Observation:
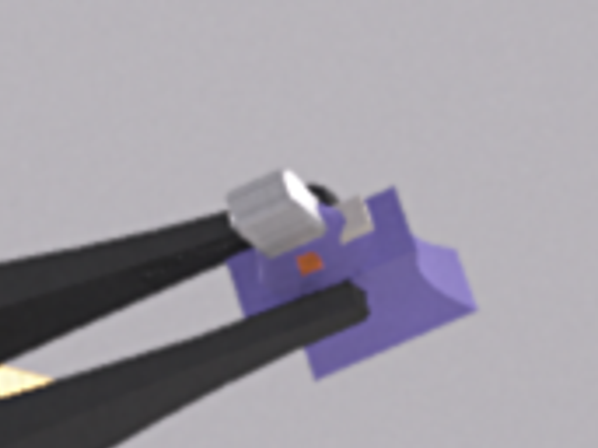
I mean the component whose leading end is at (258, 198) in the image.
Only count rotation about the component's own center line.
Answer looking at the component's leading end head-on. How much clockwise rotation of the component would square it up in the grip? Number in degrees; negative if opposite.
4.0
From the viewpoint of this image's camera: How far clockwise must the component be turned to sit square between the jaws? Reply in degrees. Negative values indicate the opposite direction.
4.0
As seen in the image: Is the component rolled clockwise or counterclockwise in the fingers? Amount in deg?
Counterclockwise, 4.0°
